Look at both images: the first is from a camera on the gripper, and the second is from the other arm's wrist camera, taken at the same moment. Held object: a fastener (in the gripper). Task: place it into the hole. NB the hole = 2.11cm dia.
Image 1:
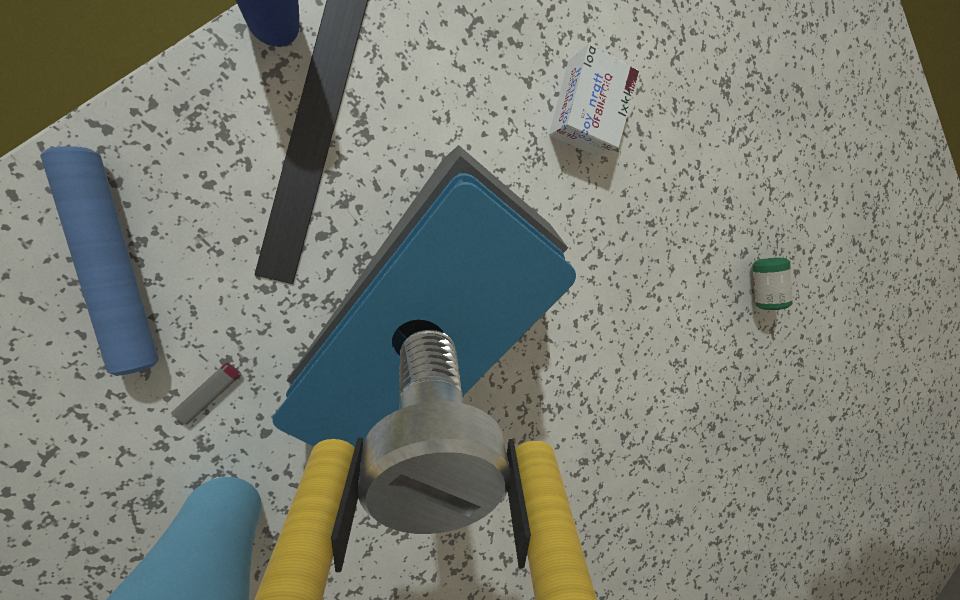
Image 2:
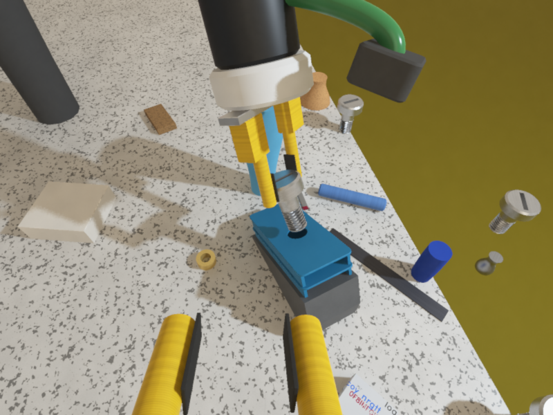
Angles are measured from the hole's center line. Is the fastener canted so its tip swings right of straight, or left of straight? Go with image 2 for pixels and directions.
Right

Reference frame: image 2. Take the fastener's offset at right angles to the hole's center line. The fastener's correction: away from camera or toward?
Away from the camera.

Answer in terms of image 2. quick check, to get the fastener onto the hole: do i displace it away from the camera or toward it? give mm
away from the camera, 5 mm
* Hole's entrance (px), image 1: x=419, y=343
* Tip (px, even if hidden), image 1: x=428, y=350
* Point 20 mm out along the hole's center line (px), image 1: x=415, y=375
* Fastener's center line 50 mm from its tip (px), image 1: x=435, y=477
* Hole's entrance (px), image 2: x=297, y=232
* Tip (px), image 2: x=297, y=226
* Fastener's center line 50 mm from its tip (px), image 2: x=281, y=184
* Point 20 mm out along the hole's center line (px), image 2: x=294, y=216
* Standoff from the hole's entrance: 11 mm
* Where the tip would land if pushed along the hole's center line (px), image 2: x=299, y=235
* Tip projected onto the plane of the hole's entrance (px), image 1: x=429, y=334
